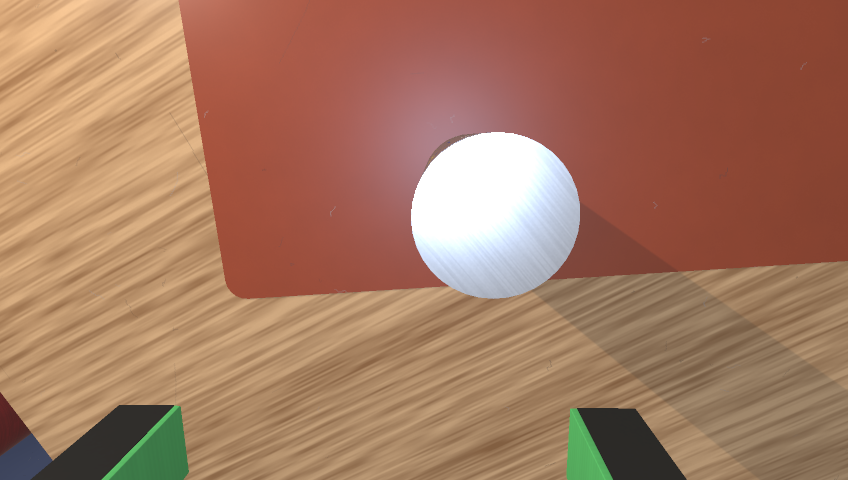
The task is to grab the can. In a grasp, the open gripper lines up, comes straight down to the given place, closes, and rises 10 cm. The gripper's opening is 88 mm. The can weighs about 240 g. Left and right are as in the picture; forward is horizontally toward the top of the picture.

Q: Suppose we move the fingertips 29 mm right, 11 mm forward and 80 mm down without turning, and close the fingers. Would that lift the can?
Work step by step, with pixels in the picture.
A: Open fingertips: (361, 288) and (590, 287)
Their height above the table: 106 mm
Way in: clear.
The fingers overlap it by 28 mm from their tips.
They meet a corner or a slope.
That's too steep for friction to hold.
Answer: No
